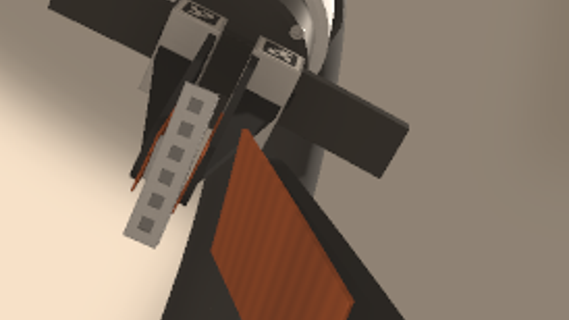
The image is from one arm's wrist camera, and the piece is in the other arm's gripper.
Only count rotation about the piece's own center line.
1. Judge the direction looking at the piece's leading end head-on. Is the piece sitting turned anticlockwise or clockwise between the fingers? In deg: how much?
Anticlockwise, 5°
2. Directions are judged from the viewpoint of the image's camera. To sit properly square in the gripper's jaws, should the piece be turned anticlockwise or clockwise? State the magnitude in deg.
Clockwise, 5°
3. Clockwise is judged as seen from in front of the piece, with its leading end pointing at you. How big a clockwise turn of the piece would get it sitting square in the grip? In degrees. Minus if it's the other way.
5
